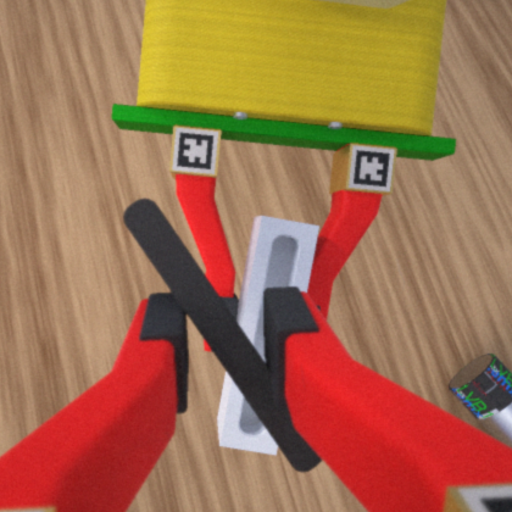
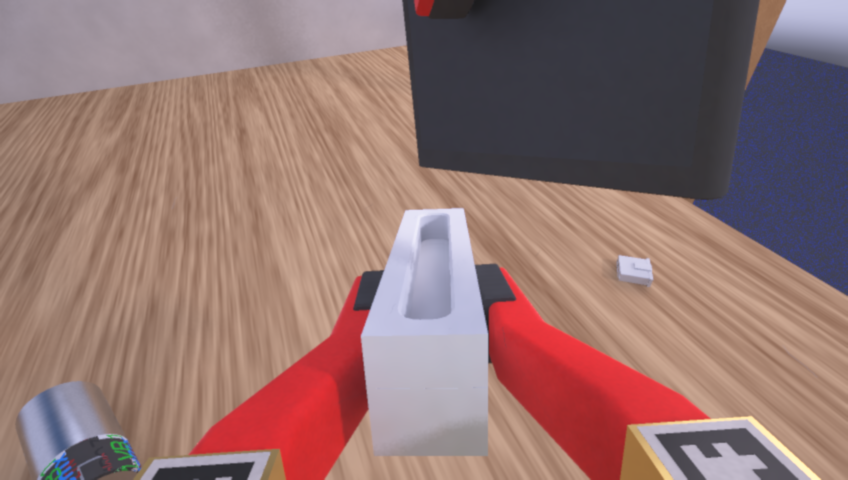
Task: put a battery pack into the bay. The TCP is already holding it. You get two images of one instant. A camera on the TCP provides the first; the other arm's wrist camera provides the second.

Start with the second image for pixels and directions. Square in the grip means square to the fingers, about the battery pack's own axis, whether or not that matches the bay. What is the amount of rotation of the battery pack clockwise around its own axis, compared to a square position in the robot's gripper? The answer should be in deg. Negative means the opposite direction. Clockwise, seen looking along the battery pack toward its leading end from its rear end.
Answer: -32
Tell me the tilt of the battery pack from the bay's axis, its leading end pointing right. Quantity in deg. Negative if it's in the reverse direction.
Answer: 2
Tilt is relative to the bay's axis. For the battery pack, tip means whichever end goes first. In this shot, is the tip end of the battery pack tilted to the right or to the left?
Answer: It's tilted to the right.
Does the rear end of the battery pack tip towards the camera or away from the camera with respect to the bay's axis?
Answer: Towards
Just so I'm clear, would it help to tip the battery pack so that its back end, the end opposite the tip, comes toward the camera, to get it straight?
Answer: No
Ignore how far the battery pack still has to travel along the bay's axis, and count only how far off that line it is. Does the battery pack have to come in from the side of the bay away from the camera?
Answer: No
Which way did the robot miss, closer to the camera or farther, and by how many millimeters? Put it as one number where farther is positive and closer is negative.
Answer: -7.1 mm
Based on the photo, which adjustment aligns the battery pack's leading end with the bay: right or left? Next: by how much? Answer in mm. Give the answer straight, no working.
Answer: Left, 23.7 mm
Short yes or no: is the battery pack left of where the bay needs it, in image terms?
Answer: No
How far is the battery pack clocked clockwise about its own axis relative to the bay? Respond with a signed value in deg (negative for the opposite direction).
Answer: -44
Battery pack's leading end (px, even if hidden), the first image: (209, 310)
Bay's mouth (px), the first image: (269, 336)
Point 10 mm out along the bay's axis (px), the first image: (273, 343)
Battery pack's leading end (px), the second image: (532, 175)
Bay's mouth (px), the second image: (431, 248)
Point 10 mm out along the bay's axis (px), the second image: (429, 210)
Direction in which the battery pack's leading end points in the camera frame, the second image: [0.10, 0.93, 0.35]
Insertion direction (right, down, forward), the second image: [0.05, 0.95, 0.30]
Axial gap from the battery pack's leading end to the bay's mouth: 19.3 mm
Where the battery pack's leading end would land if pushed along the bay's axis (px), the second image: (529, 258)
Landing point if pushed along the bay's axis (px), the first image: (208, 300)
